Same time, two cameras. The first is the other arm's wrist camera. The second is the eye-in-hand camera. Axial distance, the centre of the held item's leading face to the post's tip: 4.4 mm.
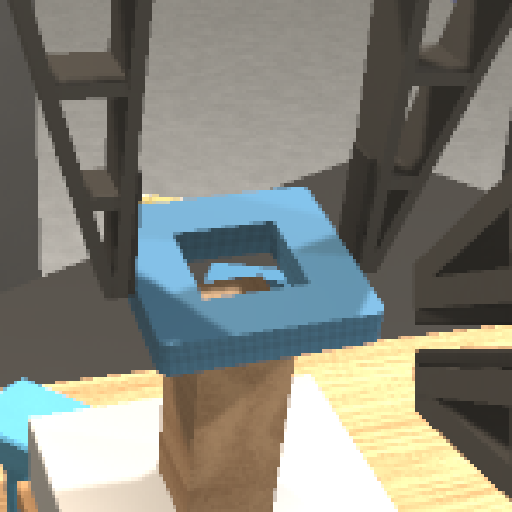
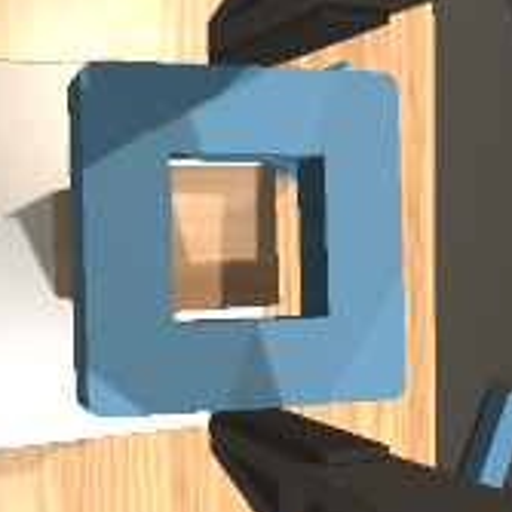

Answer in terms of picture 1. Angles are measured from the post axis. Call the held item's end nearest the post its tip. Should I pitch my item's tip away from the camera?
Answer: No.

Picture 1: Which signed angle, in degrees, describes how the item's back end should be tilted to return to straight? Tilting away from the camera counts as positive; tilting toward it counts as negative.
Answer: +4°

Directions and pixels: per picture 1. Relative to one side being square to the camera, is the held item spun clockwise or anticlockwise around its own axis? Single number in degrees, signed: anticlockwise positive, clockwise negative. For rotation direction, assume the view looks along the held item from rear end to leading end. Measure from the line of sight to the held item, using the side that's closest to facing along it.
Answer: 21
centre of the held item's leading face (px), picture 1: [237, 289]
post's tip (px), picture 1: [233, 308]
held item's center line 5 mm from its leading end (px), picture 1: [239, 268]
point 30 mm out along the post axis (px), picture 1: [247, 171]
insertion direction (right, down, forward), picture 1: [-0.11, 0.78, 0.61]
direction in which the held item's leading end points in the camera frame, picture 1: [-0.09, 0.74, 0.67]
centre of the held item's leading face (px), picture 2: [227, 240]
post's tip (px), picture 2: [213, 237]
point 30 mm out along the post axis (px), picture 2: [340, 231]
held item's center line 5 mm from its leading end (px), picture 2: [243, 237]
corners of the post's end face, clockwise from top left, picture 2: [143, 165], [274, 164], [280, 305], [148, 314]
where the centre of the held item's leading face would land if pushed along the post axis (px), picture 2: [213, 240]
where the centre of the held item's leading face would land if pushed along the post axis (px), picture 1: [235, 308]
